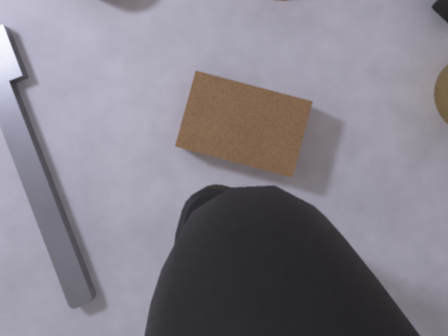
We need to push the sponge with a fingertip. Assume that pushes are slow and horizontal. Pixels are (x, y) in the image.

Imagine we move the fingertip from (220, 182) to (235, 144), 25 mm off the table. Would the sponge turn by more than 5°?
No
